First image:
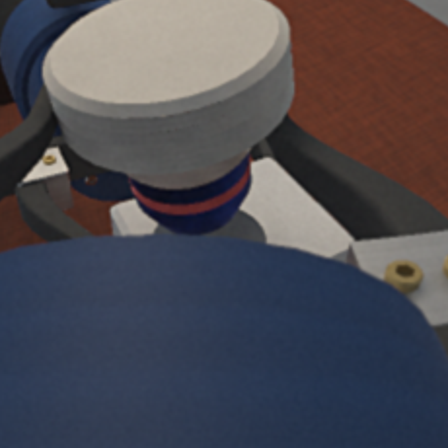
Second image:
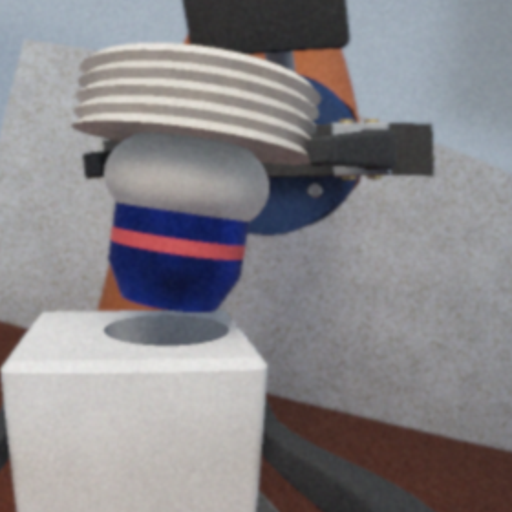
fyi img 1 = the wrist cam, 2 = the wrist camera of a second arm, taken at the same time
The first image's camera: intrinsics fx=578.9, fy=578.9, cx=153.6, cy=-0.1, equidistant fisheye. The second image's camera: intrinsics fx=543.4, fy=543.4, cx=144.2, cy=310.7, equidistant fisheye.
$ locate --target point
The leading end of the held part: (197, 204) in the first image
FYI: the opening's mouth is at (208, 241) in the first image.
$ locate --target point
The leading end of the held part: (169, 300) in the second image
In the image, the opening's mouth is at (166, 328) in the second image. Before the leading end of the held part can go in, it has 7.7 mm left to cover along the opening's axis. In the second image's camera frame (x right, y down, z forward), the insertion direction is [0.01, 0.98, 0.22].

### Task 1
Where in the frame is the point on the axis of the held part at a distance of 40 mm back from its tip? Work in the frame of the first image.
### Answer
(169, 67)

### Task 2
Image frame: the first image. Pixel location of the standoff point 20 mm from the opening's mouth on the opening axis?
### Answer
(209, 179)

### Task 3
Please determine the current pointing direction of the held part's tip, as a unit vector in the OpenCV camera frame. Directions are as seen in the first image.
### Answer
[0.18, 0.89, 0.41]

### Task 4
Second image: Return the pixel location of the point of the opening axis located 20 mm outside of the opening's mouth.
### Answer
(166, 240)

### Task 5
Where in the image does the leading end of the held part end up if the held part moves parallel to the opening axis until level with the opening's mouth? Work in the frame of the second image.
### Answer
(169, 335)

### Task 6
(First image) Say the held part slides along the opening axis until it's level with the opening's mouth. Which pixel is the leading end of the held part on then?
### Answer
(197, 226)

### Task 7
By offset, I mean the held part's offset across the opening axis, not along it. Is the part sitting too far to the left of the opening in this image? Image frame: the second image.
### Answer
No

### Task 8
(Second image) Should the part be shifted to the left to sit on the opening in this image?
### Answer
Yes

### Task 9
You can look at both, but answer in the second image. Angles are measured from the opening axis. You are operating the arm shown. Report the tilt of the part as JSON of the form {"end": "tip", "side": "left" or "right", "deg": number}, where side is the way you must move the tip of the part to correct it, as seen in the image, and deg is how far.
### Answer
{"end": "tip", "side": "right", "deg": 8}

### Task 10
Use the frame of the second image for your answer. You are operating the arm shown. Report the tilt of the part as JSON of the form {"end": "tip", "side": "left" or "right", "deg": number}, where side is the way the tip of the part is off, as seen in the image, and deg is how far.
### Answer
{"end": "tip", "side": "left", "deg": 8}

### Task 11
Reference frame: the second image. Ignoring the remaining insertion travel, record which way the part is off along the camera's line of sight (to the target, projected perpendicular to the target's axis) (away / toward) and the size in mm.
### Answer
Toward, 6.0 mm

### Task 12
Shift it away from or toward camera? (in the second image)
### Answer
Away

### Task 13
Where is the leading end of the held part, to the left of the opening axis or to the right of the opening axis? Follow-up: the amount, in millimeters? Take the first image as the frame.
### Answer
Left, 2.8 mm

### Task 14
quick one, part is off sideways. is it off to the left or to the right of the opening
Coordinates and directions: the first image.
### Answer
to the left
